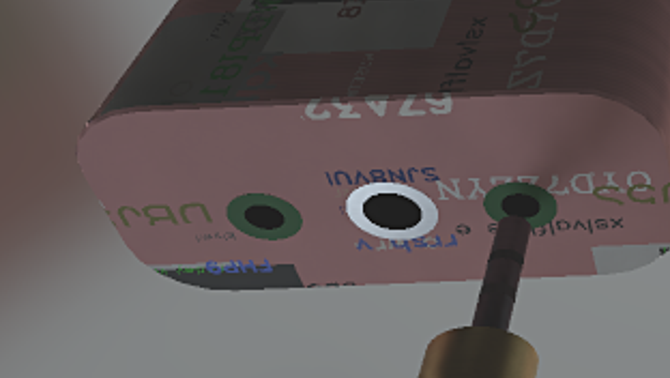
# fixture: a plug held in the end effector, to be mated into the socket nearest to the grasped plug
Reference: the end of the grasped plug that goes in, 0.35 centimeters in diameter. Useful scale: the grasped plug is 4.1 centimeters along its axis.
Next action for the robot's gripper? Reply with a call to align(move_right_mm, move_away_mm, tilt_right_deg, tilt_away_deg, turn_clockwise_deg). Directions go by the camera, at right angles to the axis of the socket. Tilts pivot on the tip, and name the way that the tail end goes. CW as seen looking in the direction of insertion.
align(0.1, -0.1, 0, 0, 0)

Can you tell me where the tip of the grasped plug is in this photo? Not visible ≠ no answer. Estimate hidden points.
[515, 222]

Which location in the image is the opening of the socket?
[520, 205]

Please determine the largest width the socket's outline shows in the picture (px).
39 px

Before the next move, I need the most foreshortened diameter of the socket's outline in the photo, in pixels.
25 px

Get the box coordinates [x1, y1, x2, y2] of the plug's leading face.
[503, 214, 527, 229]

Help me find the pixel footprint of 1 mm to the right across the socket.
9.5

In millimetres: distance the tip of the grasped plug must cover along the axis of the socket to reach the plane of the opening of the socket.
1.8 mm

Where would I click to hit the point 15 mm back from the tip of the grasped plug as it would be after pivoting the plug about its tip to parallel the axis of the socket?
[478, 369]

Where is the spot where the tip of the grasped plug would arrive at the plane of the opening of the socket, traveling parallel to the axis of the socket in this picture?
[519, 206]

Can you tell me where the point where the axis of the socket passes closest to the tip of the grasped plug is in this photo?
[516, 221]

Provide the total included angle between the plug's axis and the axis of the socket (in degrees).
0°
